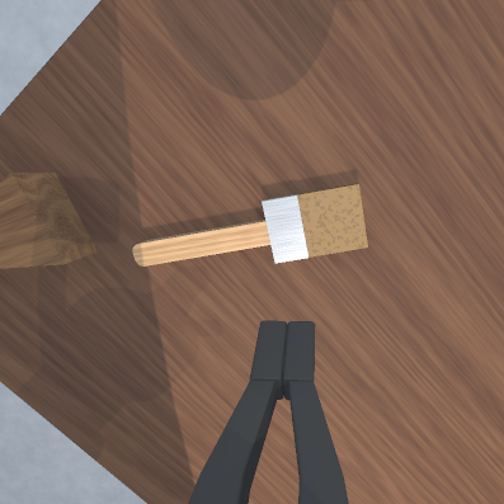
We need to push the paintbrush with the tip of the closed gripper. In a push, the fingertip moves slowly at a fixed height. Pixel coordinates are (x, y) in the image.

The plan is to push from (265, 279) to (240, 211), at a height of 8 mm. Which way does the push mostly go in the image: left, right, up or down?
up

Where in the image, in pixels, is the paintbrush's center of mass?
(271, 231)

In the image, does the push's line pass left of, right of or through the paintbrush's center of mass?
Left of it

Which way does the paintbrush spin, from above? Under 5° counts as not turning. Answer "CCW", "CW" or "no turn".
CW
